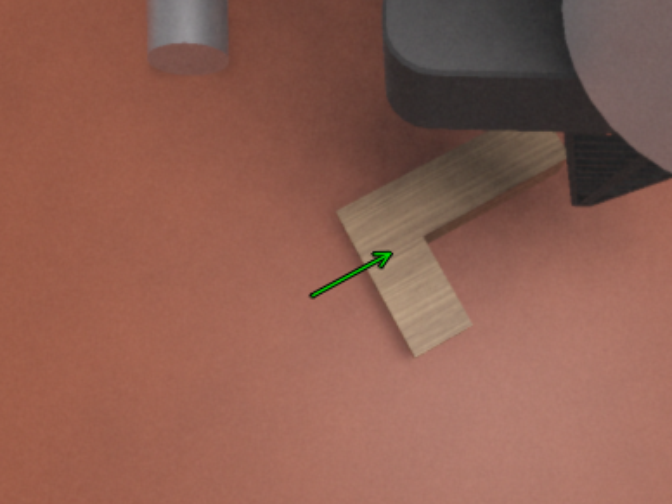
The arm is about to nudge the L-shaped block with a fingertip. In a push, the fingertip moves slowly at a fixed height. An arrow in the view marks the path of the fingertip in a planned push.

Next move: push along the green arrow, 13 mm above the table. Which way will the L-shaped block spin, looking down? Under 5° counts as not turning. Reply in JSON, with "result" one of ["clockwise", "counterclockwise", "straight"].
{"result": "straight"}

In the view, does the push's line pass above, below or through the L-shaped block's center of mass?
Through it

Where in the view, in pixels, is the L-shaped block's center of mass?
(442, 222)

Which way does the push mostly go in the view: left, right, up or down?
right
